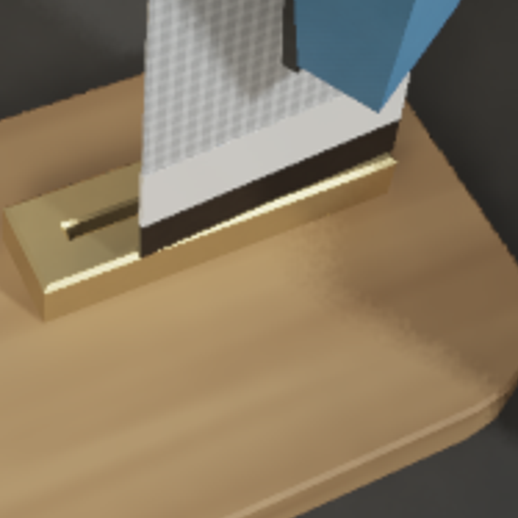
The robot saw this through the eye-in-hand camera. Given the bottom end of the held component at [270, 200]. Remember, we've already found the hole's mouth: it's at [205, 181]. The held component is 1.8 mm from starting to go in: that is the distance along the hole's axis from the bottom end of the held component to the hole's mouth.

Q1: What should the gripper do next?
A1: Swing the held component's tail end 3° right and 4° closer to the camera, pivoting on its leading end. Turn it 3° clockwise, as seen from its tail end. Shift the held component 5.4 mm left and 1.8 mm farther from the camera. Then guide it straight in.

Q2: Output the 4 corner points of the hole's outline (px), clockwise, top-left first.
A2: [64, 226], [331, 130], [338, 140], [70, 237]

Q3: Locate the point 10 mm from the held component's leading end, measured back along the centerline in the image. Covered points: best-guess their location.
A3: [280, 118]

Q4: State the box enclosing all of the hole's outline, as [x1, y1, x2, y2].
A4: [64, 130, 338, 237]

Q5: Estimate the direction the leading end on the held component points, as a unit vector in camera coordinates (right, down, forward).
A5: [-0.07, 0.68, 0.73]

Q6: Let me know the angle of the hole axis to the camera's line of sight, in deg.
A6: 35°

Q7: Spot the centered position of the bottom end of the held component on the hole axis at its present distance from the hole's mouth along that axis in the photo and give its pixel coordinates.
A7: [207, 169]
